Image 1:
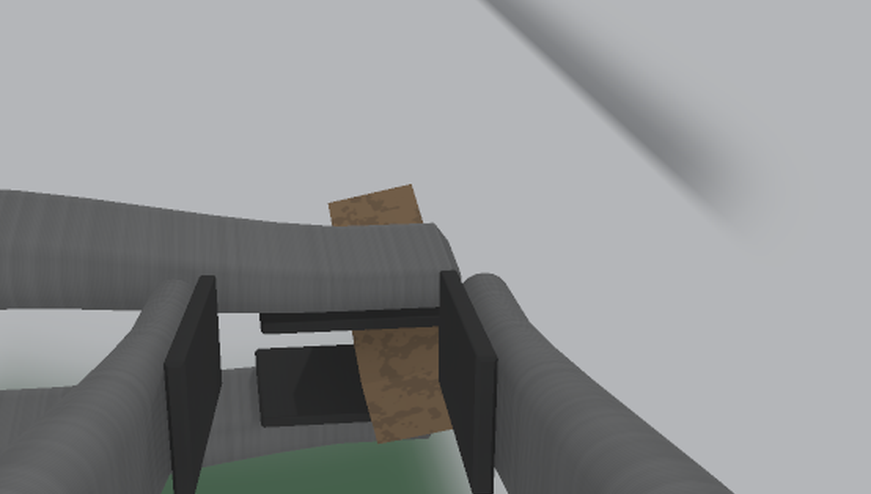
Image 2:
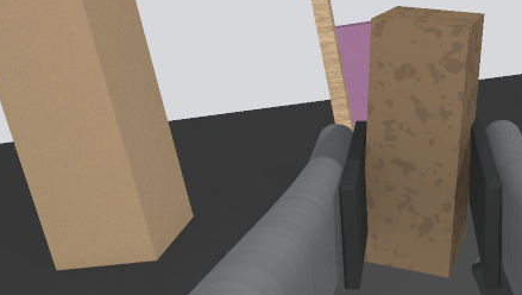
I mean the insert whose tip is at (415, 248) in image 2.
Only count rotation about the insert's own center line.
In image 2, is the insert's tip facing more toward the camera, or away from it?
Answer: away
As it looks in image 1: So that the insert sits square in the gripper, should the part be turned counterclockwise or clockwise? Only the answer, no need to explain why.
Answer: clockwise
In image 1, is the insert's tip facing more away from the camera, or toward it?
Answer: toward
